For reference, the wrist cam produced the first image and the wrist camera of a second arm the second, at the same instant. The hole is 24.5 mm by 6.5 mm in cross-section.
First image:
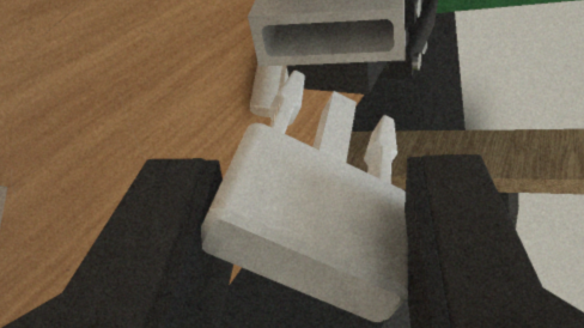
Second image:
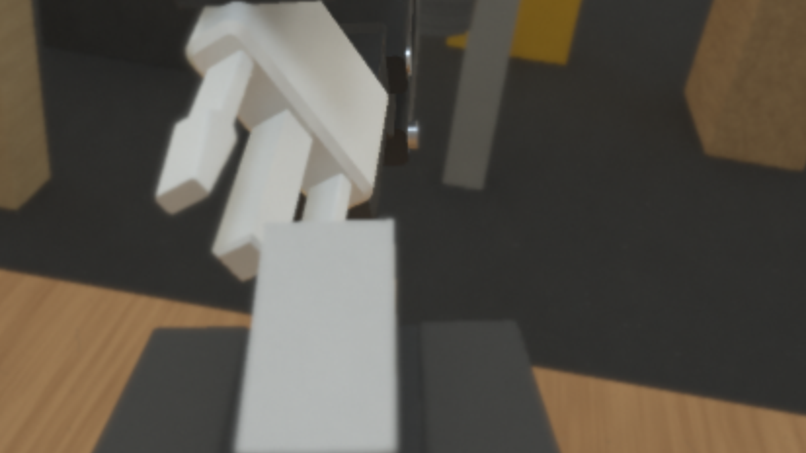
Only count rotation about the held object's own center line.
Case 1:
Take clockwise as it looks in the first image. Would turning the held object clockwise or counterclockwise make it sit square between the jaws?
counterclockwise
